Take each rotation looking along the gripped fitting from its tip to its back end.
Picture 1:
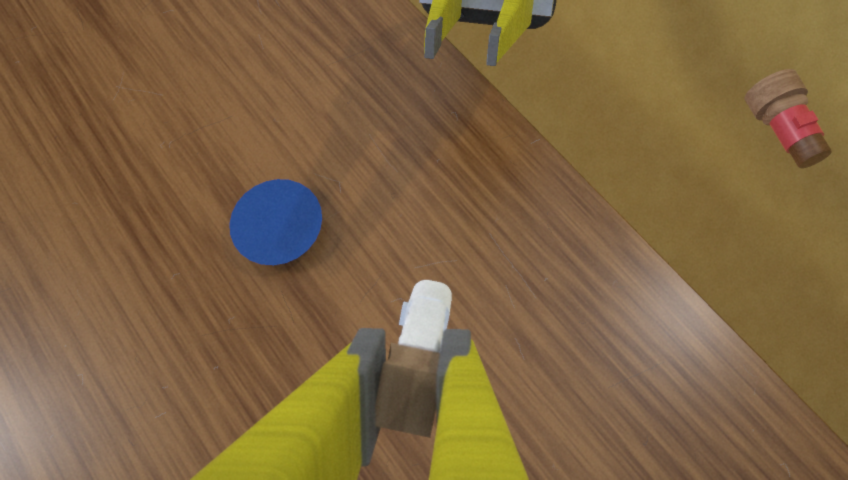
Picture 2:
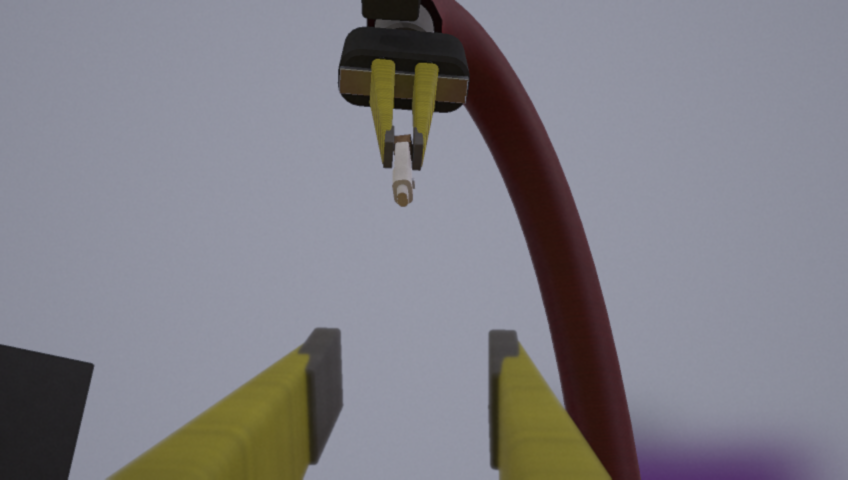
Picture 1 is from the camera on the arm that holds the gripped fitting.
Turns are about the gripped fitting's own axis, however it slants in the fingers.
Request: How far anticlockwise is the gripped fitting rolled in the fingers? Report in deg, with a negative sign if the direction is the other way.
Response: +11
